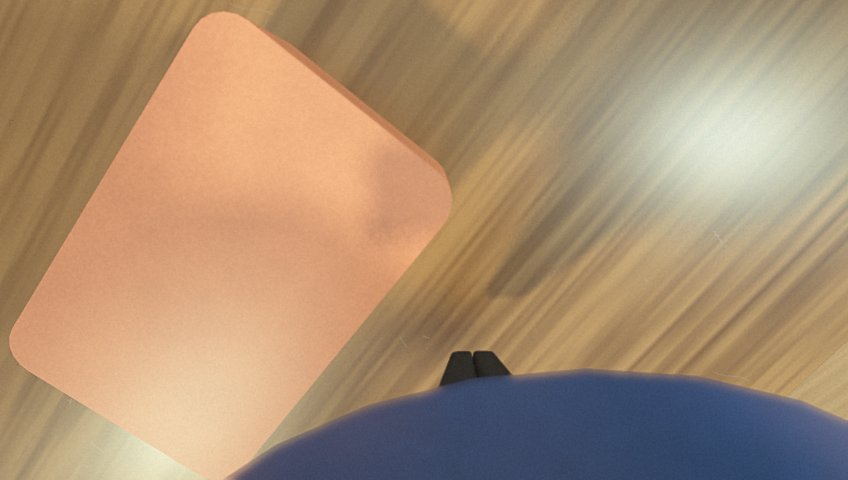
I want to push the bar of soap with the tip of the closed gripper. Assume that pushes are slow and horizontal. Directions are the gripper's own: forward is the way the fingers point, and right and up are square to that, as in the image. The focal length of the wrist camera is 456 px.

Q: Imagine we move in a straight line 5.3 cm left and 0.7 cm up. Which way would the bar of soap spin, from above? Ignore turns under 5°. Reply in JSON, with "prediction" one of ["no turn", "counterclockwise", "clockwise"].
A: {"prediction": "clockwise"}
